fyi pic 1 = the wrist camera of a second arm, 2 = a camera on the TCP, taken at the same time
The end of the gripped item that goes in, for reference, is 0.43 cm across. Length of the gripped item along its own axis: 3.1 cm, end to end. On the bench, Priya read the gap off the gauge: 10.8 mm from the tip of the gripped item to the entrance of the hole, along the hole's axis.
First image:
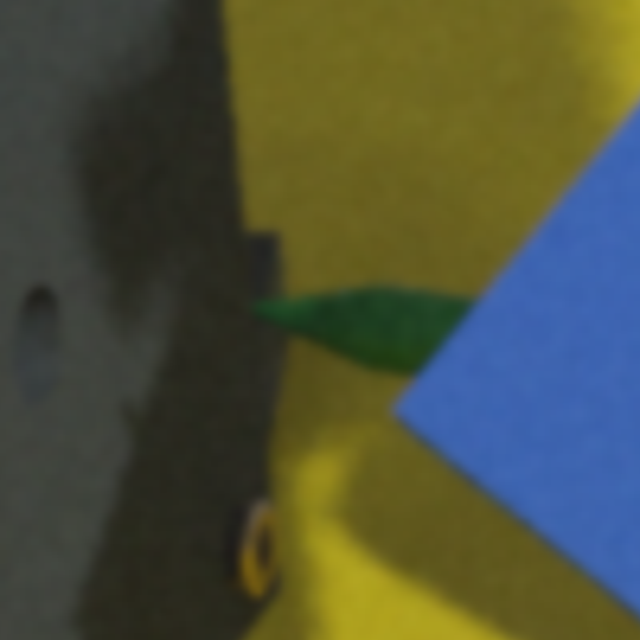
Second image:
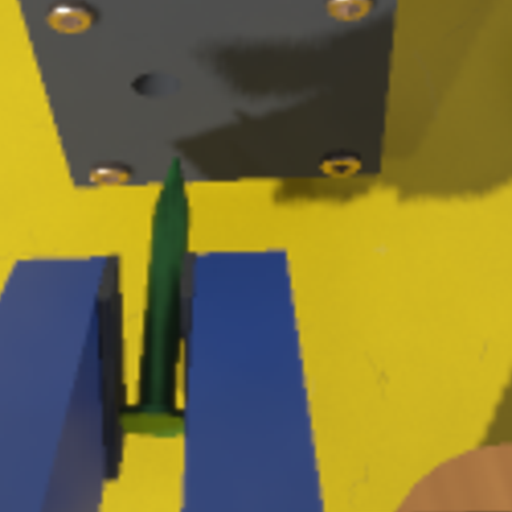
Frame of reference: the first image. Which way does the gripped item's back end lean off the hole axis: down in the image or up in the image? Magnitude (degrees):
4° down
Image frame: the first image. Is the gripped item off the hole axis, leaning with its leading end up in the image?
yes
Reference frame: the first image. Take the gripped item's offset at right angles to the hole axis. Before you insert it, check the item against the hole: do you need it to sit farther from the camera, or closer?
Closer
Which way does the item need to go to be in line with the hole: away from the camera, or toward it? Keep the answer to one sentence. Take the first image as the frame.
It needs to go toward the camera.
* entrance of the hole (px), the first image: [37, 345]
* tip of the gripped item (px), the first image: [255, 309]
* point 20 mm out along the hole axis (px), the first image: [423, 375]
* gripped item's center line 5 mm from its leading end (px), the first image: [349, 323]
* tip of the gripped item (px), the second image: [176, 158]
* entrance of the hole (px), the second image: [156, 85]
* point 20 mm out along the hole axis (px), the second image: [157, 239]
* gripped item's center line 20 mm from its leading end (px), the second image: [162, 325]
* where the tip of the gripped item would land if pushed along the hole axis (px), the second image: [175, 77]
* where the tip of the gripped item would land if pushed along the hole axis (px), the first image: [52, 294]
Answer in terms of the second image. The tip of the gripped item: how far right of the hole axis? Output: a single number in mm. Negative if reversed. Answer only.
2.2
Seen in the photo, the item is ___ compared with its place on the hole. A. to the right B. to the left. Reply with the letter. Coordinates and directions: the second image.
A
